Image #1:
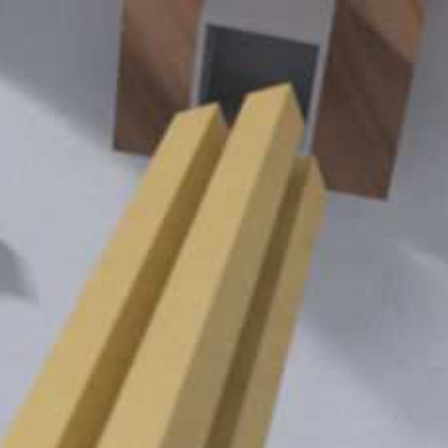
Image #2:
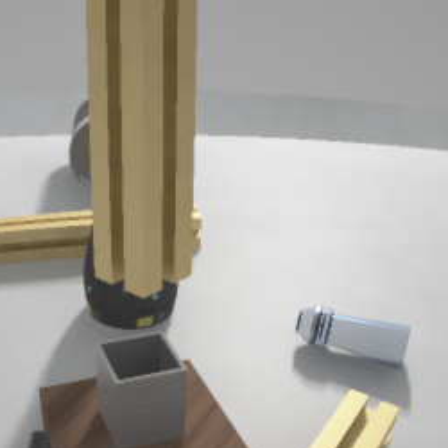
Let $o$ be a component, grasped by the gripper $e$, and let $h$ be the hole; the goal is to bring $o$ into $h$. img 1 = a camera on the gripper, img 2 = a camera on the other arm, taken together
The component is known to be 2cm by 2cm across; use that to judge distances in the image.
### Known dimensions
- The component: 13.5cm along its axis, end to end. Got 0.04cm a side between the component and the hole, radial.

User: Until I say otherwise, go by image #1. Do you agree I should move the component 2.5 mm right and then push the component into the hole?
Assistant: No. That move goes the wrong way. Tilt the component's back end 2.5 degrees right, pivoting on its leading end. Roll it 27.1 degrees clockwise, as seen from its back end. Shift the component 2.5 mm left. Then guide it straight in.
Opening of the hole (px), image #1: [256, 89]
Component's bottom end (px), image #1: [252, 155]
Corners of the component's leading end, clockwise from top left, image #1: [176, 114], [290, 82], [327, 194], [217, 222]
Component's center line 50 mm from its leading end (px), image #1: [200, 292]
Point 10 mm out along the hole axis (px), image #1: [250, 108]
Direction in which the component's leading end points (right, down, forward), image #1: [0.07, -0.58, 0.81]
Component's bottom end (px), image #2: [143, 276]
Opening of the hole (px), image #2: [140, 355]
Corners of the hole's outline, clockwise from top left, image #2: [100, 344], [159, 333], [181, 367], [118, 380]
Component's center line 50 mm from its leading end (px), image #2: [142, 107]
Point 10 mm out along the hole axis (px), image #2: [140, 329]
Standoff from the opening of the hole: 30.1 mm
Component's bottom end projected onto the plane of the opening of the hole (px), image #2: [142, 359]
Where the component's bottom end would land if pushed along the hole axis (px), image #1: [269, 90]
